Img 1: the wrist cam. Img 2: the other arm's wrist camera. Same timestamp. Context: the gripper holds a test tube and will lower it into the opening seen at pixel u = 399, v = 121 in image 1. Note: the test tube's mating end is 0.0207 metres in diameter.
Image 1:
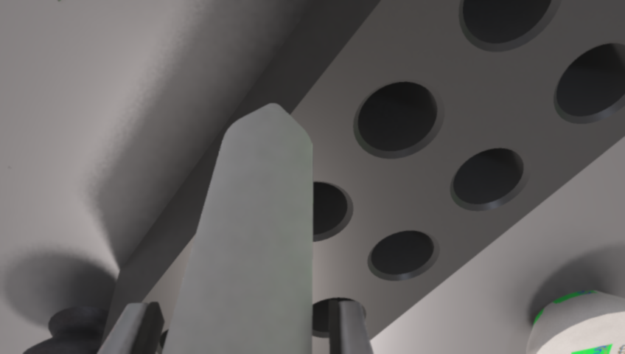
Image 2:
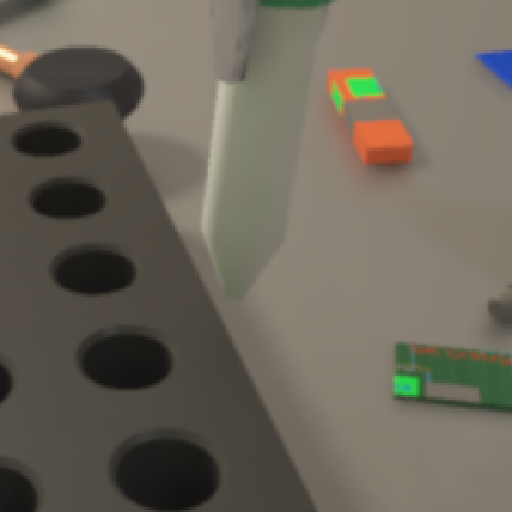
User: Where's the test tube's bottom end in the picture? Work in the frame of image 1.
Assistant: (273, 112)
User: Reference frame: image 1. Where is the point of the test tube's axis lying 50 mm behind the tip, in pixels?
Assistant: (253, 252)
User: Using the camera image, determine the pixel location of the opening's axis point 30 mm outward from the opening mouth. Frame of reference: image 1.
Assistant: (432, 190)
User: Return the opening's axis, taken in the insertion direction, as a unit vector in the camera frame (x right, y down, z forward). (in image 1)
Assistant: [-0.11, -0.62, 0.78]
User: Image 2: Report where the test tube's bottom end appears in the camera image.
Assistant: (234, 294)
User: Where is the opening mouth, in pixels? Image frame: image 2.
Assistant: (127, 356)
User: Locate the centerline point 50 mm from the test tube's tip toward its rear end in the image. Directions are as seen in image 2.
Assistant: (260, 113)
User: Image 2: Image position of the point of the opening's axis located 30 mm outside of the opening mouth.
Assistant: (124, 253)
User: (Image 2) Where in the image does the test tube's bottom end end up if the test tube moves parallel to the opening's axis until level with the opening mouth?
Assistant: (234, 302)
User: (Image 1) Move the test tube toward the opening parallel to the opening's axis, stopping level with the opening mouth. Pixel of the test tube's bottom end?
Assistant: (272, 107)
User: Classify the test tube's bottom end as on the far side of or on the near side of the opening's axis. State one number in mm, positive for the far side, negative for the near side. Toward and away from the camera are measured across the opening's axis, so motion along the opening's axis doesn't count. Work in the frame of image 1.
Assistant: -16.0
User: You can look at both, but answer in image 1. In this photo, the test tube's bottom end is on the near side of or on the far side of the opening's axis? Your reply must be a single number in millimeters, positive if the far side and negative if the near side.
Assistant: -16.0
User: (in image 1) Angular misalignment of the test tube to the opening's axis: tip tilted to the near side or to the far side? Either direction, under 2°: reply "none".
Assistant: Far side
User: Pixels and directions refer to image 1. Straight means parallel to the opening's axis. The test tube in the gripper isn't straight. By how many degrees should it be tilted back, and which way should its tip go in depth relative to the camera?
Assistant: 4°, tip toward the camera
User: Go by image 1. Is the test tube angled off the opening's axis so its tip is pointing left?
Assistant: No
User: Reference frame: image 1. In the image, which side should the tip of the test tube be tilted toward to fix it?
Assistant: Left
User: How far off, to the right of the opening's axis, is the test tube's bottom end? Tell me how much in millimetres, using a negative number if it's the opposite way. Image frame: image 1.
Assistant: -31.2
